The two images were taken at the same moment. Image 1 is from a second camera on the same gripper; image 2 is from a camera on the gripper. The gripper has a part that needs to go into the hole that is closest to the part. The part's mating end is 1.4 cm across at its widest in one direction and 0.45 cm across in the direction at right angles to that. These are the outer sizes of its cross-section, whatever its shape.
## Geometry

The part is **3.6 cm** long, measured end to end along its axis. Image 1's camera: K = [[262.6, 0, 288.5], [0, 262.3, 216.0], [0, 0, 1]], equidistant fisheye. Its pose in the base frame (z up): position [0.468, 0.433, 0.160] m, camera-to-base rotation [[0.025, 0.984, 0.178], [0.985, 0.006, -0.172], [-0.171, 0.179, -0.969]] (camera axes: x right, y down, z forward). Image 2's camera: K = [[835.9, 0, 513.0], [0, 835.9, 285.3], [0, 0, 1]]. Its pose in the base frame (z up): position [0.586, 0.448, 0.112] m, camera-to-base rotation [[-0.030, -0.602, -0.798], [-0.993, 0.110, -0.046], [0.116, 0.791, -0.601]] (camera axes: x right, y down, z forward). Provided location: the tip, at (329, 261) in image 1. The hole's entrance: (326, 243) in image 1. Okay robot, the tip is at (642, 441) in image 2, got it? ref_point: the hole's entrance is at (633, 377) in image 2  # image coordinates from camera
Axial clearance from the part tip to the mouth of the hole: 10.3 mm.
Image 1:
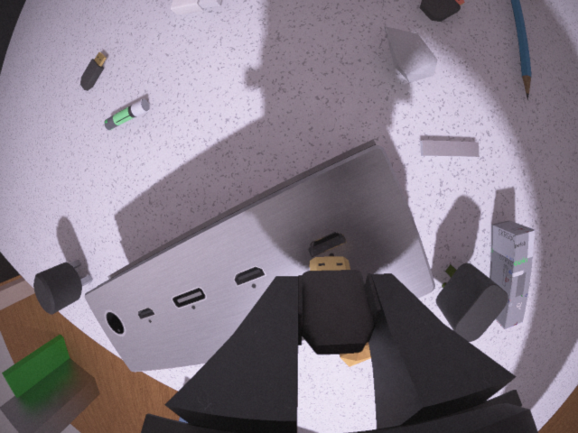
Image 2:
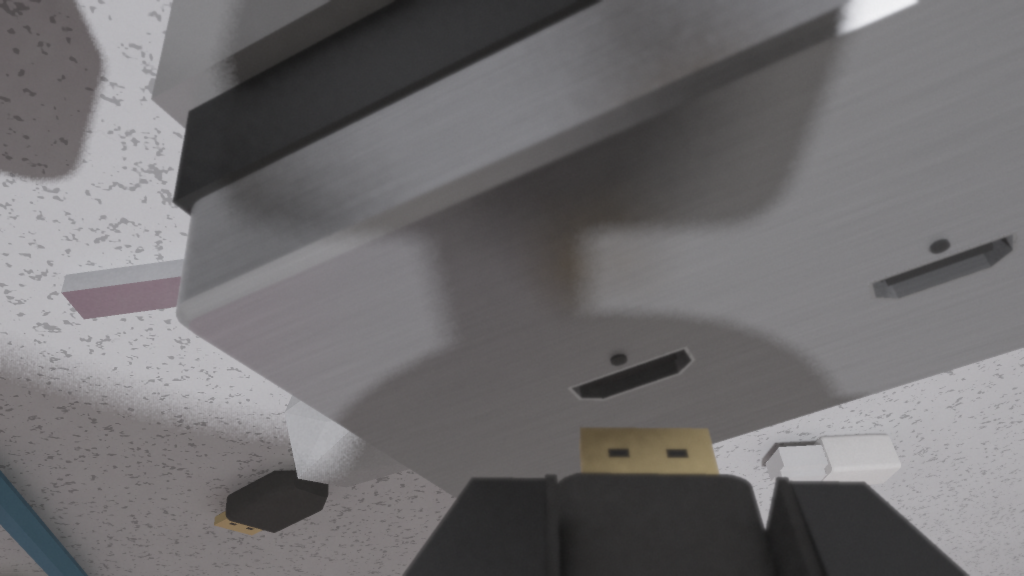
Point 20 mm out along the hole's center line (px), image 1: (323, 260)
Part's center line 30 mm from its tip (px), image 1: (338, 331)
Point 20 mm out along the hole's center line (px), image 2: (671, 535)
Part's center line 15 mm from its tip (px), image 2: (658, 547)
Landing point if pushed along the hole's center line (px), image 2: (624, 363)
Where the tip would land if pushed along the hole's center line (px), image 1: (329, 252)
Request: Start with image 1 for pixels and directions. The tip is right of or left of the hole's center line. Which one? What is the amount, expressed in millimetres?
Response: Right, 1.7 mm
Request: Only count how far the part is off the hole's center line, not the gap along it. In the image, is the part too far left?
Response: No
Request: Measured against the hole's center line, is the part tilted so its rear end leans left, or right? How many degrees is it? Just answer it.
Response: Right, 9°
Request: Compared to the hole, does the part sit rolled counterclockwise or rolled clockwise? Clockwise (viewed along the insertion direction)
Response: Clockwise
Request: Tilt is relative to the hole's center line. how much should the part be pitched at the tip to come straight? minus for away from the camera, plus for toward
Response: -21°
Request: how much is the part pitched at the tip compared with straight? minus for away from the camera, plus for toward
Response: +21°
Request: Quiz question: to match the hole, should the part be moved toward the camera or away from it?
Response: Toward it
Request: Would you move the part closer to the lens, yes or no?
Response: Yes
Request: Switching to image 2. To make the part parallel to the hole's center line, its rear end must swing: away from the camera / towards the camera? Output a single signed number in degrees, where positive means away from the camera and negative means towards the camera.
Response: 22
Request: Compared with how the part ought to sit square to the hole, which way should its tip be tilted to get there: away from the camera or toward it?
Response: Toward it
